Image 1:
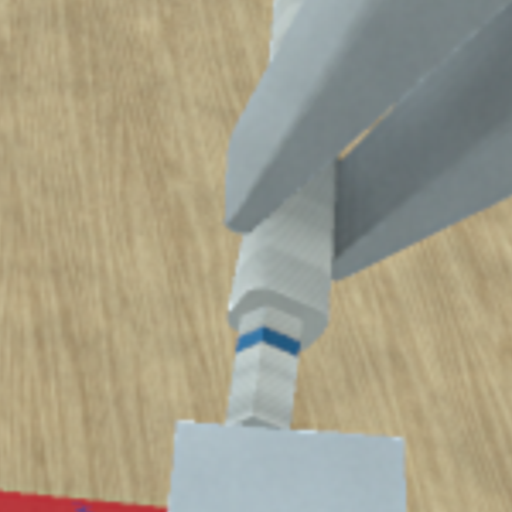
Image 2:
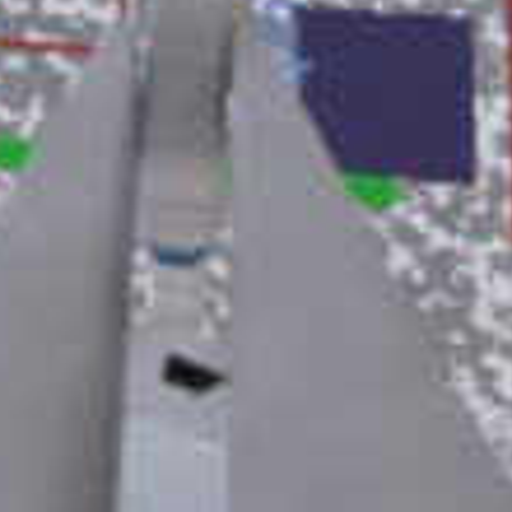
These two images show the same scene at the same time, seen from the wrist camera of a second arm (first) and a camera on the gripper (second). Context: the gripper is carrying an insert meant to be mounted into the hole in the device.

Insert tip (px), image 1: (263, 431)
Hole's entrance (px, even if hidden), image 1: (287, 477)
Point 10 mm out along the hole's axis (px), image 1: (288, 373)
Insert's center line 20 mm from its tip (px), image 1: (286, 244)
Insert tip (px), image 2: (172, 324)
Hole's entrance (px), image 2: (189, 375)
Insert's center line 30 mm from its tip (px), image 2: (189, 35)
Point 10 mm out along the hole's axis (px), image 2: (186, 282)
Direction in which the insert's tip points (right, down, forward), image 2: [-0.06, 0.89, 0.45]
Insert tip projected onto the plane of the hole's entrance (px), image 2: (174, 365)
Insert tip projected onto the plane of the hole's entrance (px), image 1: (262, 478)

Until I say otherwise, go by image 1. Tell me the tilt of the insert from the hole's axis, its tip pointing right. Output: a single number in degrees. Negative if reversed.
-5

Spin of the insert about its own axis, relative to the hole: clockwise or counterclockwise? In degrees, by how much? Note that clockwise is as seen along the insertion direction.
Counterclockwise, 24°

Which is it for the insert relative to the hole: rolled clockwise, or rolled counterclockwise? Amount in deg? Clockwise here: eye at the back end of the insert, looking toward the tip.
Counterclockwise, 24°

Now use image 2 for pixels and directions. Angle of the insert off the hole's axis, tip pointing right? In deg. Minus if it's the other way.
-4

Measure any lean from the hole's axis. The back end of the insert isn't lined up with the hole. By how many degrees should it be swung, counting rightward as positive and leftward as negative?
-4°
